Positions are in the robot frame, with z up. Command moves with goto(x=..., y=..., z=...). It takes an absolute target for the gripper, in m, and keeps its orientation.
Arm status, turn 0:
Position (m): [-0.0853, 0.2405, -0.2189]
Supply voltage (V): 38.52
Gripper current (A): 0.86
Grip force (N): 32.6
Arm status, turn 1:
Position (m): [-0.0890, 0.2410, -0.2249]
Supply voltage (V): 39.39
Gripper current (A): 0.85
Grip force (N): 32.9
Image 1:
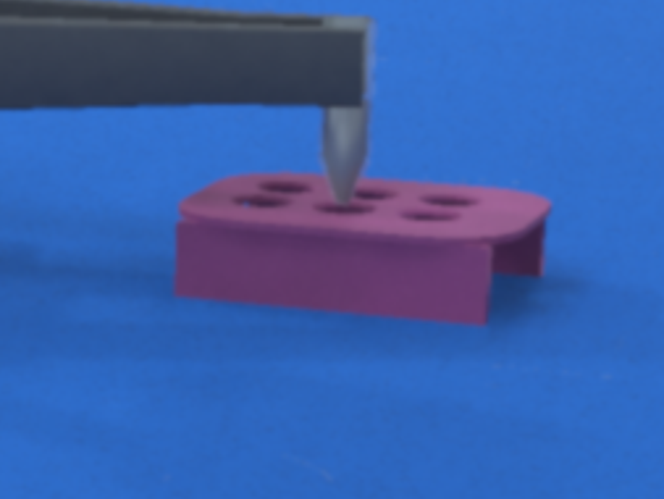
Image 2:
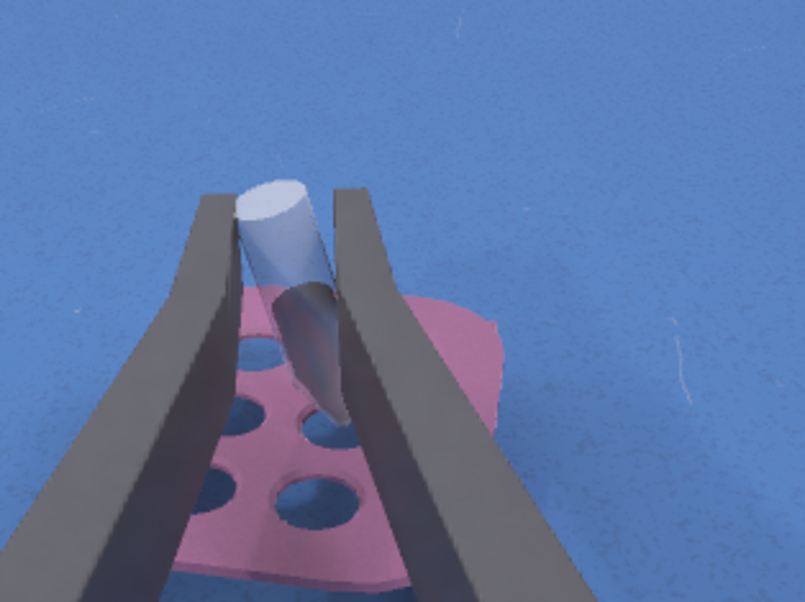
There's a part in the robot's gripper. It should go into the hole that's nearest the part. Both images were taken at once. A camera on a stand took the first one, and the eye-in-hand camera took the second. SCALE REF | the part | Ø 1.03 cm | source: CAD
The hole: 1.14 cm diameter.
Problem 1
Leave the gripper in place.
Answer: goto(x=-0.0890, y=0.2410, z=-0.2249)
